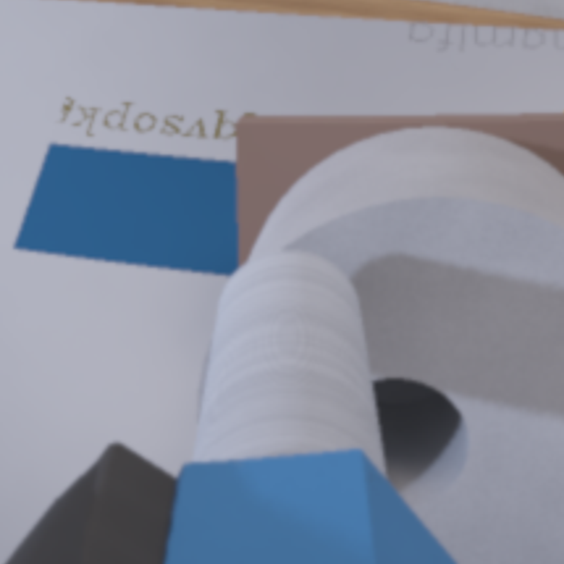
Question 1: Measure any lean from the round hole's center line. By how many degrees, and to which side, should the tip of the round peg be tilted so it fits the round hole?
6° to the right
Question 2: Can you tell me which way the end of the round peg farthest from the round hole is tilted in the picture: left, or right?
Right
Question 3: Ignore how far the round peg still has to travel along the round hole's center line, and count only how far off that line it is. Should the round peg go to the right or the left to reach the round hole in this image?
The right
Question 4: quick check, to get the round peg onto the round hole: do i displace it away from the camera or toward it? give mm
away from the camera, 25 mm
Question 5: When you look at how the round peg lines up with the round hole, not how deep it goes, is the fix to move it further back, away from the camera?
Yes
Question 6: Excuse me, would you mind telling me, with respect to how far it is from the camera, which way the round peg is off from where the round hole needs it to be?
Too near the camera
